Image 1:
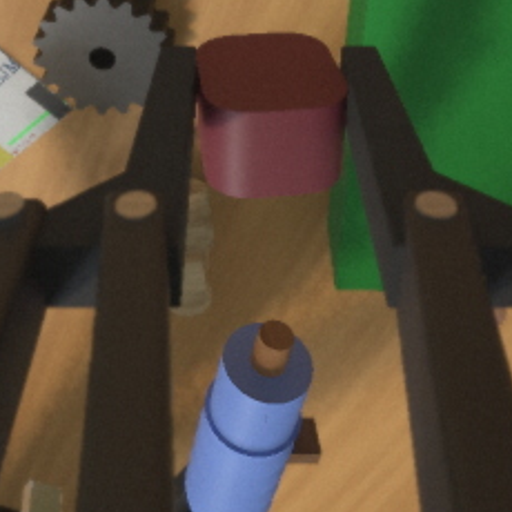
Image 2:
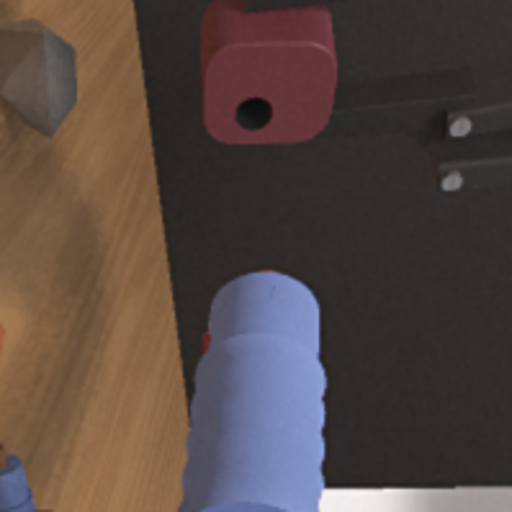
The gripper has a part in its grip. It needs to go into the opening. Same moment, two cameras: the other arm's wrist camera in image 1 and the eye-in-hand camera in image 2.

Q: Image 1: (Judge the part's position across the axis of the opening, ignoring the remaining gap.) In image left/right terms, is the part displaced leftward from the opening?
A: Yes

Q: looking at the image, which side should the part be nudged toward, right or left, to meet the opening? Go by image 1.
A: right

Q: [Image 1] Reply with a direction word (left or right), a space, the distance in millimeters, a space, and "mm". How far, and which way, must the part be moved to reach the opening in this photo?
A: right 1 mm

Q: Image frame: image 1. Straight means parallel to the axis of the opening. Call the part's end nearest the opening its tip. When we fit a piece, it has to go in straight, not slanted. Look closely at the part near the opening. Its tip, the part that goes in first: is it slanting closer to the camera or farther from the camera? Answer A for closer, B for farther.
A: A

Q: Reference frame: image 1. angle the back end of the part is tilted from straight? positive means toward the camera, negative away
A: -4.6°

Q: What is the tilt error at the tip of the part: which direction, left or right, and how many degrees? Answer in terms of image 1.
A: Right, 10.5°

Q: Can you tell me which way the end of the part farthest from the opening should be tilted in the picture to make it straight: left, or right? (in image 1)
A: Right

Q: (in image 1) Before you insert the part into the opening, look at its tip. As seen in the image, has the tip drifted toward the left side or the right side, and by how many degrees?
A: The right side, 10.5 degrees
